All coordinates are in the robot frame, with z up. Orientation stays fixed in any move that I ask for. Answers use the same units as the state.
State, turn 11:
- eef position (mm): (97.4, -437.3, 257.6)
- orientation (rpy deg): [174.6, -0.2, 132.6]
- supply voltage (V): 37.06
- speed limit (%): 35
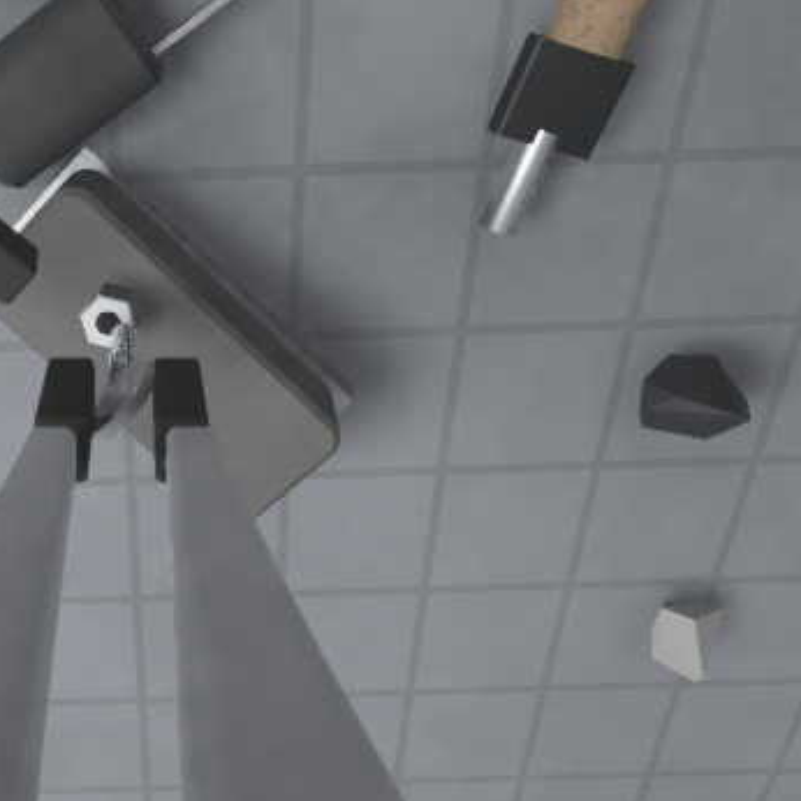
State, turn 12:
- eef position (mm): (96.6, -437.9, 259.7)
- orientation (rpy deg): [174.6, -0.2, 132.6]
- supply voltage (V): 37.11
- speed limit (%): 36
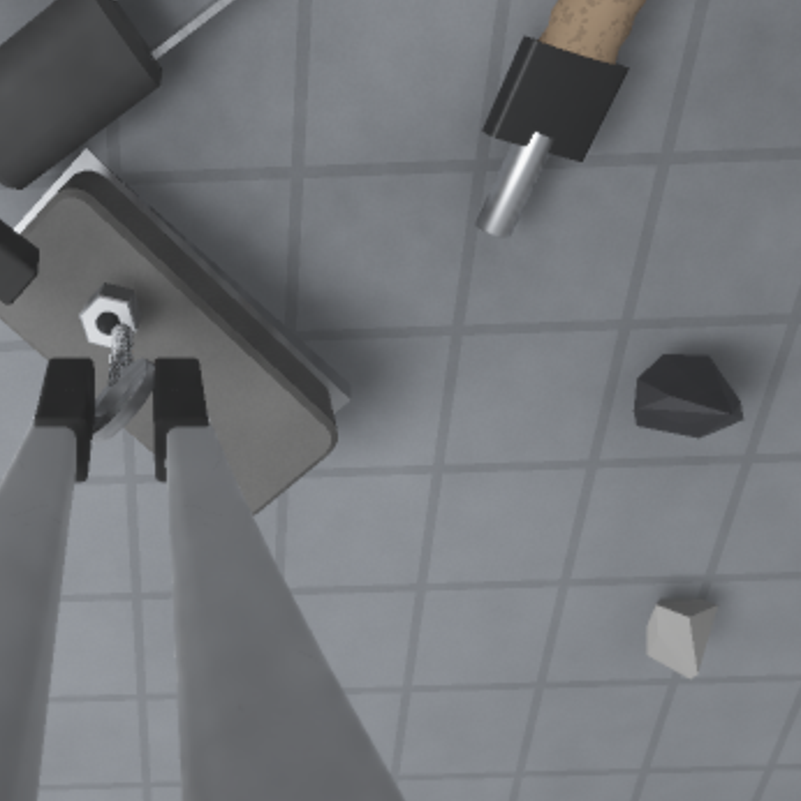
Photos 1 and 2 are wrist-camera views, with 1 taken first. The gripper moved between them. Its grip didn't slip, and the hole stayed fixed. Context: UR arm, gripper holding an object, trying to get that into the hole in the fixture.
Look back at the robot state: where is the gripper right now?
(96.6, -437.9, 259.7)
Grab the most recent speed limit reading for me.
36%
